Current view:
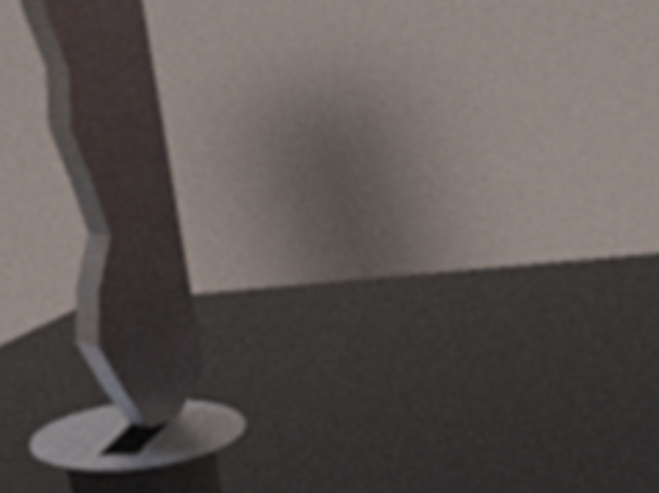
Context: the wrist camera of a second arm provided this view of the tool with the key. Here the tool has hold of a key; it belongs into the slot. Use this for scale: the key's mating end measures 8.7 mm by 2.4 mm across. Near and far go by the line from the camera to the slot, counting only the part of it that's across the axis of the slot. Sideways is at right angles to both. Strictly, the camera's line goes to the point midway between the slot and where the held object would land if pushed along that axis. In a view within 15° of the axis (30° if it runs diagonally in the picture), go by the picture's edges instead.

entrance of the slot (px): [139, 433]
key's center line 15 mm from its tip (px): [113, 207]

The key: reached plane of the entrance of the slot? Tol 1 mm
yes
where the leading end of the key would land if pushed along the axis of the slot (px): [153, 421]
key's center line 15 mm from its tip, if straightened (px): [112, 208]

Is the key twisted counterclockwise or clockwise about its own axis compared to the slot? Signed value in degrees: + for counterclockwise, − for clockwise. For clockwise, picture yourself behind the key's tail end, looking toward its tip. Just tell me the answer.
-33.0

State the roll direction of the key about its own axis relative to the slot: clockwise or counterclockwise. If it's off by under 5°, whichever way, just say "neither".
clockwise

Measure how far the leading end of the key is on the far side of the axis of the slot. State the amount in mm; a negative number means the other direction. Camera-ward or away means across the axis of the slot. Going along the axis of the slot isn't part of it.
2

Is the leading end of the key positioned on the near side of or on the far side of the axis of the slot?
far side
